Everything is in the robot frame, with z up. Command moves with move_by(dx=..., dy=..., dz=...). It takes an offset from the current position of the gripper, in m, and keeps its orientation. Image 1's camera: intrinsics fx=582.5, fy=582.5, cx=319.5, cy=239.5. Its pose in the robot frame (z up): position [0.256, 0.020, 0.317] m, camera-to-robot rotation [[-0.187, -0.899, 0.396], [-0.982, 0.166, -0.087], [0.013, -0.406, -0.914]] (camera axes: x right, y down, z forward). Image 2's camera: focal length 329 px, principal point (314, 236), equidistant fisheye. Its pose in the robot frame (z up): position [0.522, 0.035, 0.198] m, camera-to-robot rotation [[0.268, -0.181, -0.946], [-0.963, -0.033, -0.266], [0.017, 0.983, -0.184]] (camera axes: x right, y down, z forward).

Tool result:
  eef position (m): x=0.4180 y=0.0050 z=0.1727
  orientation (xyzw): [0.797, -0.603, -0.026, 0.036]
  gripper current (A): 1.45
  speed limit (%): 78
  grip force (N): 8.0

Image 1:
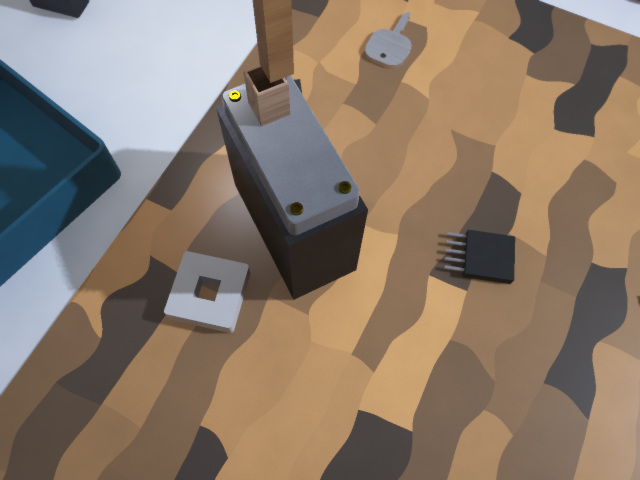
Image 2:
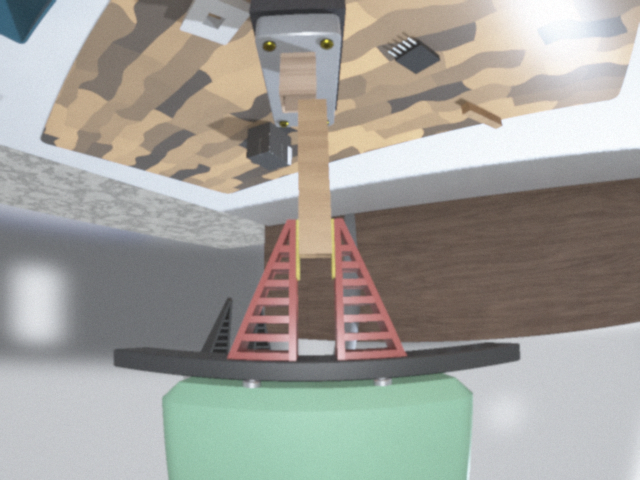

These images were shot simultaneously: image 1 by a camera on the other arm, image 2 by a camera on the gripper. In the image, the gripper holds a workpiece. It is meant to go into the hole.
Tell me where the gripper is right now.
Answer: x=0.4180 y=0.0050 z=0.1727
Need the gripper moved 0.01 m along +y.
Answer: move_by(dx=0.0000, dy=0.0100, dz=0.0000)
